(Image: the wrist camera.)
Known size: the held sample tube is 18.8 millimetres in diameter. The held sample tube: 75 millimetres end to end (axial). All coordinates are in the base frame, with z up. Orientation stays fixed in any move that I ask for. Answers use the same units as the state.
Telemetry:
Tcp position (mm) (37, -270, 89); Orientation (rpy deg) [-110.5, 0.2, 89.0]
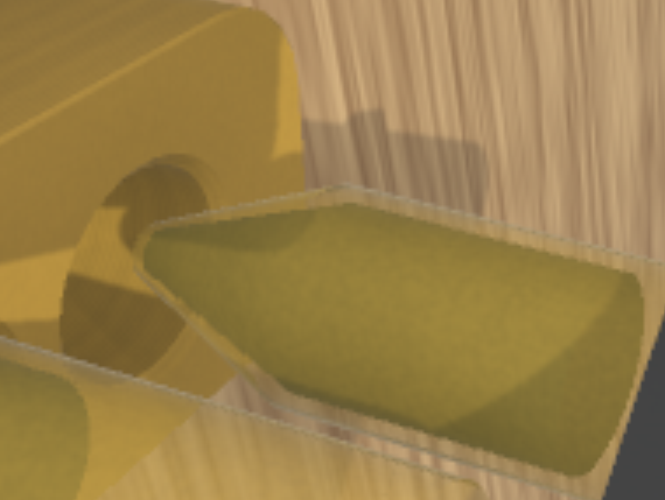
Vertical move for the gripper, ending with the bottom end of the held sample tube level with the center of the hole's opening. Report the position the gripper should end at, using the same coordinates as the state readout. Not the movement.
(37, -270, 89)

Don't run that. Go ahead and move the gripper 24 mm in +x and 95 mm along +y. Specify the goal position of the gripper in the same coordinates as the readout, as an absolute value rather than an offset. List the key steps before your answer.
Now at (37, -270, 89)
Move by (24, 95, 0)
x: 37 + 24 = 61
y: -270 + 95 = -175
z: 89 + 0 = 89
Answer: (61, -175, 89)
